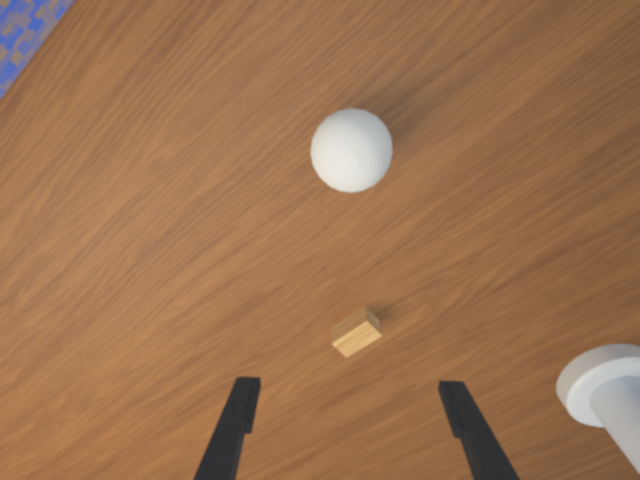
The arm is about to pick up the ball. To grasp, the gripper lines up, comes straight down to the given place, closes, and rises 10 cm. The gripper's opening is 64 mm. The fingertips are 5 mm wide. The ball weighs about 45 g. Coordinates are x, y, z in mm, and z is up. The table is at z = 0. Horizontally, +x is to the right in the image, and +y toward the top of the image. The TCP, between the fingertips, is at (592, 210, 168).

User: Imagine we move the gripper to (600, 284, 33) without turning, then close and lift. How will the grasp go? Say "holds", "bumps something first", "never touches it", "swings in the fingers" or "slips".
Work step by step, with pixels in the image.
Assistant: Open fingertips: (301, 115) and (407, 116)
Their height above the table: 33 mm
Way in: clear.
The fingers overlap it by 10 mm from their tips.
They meet a corner or a slope.
That's too steep for friction to hold.
Answer: slips

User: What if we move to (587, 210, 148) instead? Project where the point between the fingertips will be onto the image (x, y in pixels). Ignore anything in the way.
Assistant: (335, 343)

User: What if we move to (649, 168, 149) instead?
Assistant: (468, 416)
